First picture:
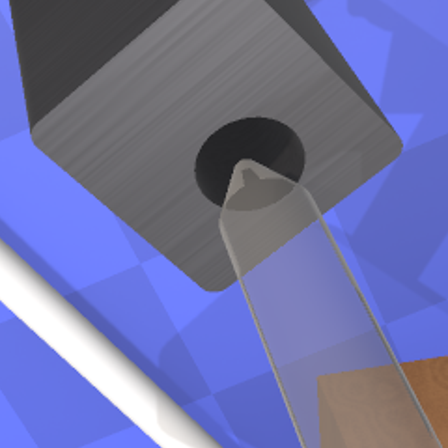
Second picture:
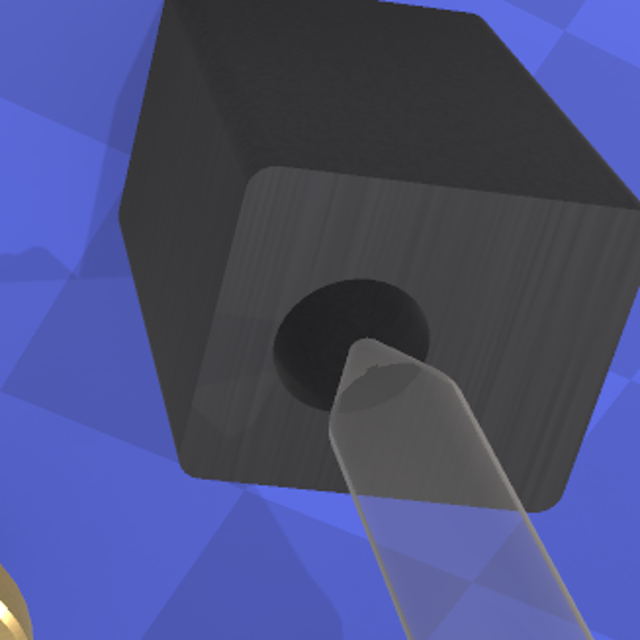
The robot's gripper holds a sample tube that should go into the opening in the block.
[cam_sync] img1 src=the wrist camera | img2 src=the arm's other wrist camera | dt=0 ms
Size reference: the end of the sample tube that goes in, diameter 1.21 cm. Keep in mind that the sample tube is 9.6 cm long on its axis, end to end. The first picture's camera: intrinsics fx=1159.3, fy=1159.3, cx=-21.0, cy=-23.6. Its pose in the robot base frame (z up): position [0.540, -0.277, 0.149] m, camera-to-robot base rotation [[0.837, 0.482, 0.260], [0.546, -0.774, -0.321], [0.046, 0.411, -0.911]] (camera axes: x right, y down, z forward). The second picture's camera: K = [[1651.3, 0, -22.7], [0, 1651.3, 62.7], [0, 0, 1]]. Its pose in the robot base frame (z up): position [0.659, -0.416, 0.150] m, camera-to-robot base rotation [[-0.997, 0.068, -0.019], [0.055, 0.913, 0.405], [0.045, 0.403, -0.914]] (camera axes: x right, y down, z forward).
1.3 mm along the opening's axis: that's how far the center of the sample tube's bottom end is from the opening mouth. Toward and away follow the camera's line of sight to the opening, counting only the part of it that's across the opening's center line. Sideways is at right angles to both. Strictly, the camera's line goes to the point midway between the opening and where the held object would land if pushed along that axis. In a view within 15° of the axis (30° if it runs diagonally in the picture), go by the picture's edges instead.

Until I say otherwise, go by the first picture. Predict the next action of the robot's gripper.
It's lined up and straight, so push it straight in.
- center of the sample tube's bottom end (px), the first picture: (245, 168)
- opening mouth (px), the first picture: (249, 165)
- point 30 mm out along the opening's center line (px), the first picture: (320, 317)
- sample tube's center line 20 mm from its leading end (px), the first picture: (289, 266)
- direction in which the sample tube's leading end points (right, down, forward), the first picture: [-0.05, -0.42, 0.91]
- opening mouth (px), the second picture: (351, 347)
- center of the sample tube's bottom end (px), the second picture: (365, 351)
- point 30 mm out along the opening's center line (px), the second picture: (448, 563)
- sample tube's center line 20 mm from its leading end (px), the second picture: (427, 487)
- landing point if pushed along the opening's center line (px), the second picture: (361, 344)
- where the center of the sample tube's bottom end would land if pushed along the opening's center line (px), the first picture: (243, 163)

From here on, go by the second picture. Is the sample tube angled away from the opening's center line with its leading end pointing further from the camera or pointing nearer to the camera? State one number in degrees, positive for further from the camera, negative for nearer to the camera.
0
